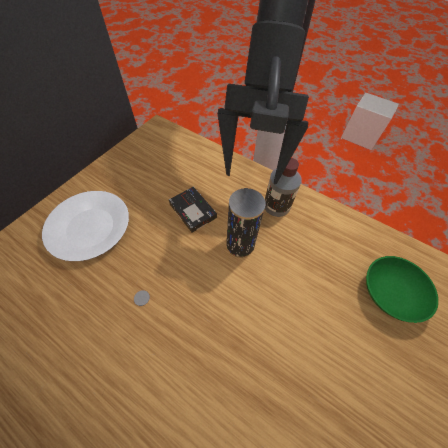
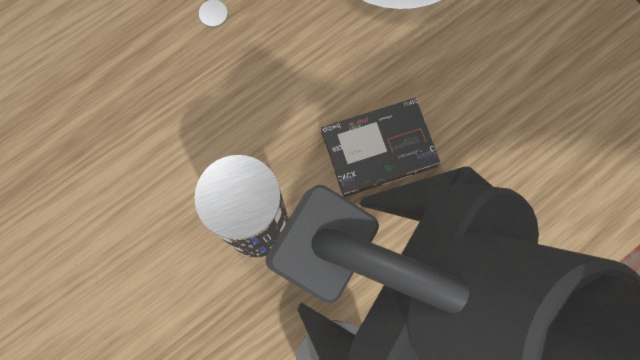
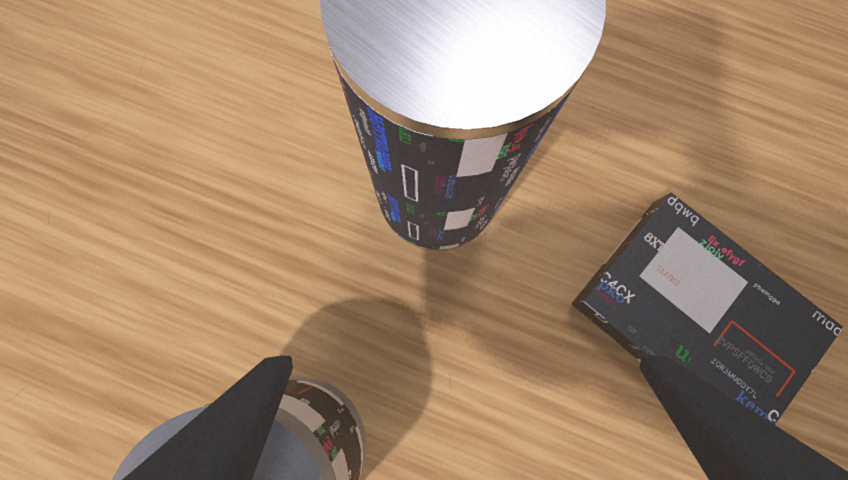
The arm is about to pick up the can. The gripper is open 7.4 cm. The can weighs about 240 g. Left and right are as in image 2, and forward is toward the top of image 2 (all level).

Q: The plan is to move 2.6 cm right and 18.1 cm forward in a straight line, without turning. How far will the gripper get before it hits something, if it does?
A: All the way
